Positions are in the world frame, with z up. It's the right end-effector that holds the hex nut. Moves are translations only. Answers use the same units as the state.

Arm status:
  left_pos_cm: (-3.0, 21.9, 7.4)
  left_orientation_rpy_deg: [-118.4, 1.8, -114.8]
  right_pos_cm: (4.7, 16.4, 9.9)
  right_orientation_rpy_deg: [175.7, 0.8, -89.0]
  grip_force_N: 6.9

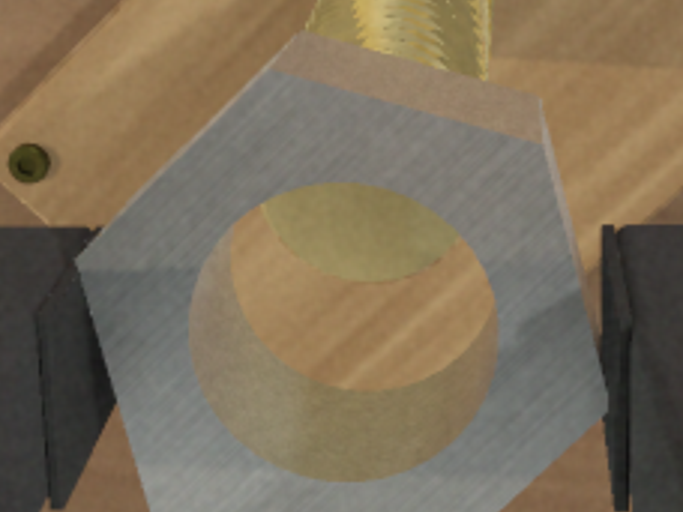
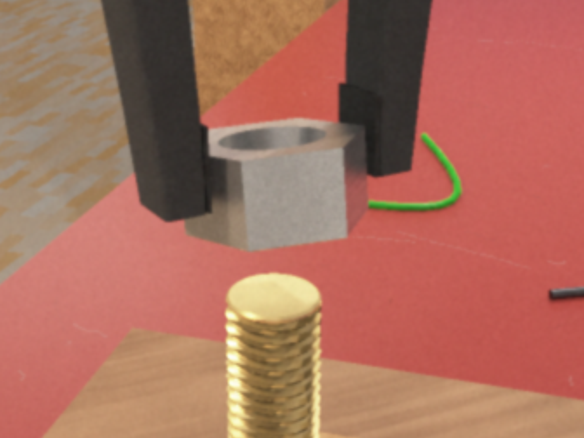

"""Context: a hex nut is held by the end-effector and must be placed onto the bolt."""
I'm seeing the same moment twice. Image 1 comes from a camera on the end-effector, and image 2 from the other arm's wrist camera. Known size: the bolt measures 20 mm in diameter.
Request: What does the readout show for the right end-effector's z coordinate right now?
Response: 9.9
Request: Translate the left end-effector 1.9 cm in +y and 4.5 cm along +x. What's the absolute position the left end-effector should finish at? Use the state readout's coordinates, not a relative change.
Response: (1.5, 23.8, 7.4)
